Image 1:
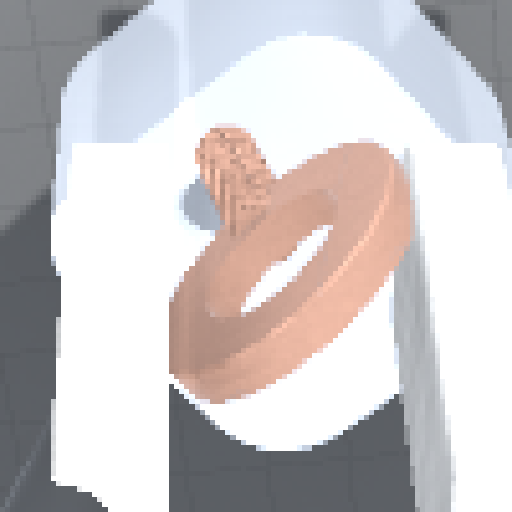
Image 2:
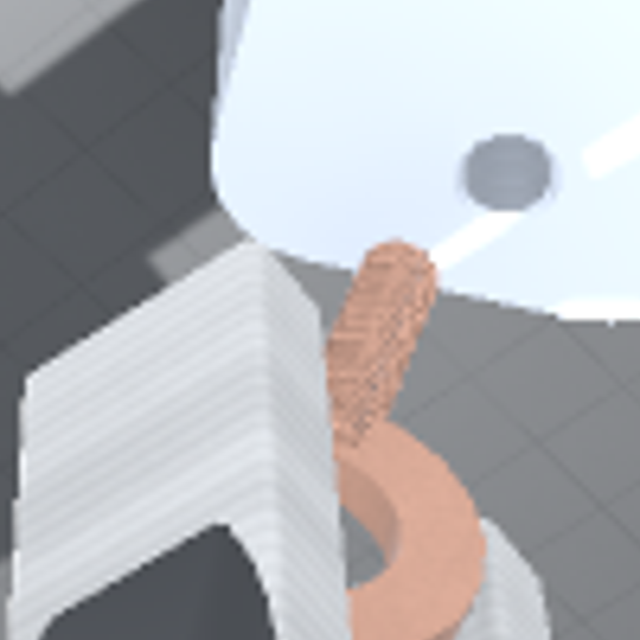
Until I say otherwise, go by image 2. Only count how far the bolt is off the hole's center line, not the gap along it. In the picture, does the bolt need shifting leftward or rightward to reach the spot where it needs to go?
It needs shifting rightward.
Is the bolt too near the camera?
No
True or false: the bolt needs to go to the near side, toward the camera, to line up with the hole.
True
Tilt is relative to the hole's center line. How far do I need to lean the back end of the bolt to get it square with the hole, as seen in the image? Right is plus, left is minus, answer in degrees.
14.2°
